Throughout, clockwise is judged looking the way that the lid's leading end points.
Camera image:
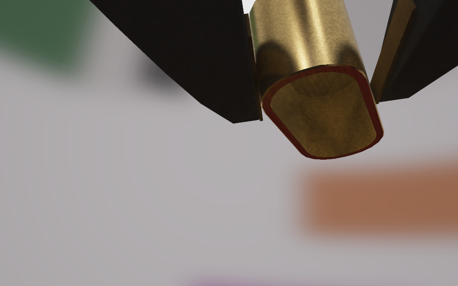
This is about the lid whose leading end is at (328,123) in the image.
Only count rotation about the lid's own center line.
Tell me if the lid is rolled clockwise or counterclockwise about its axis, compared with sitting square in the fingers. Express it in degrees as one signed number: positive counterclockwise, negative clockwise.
-19
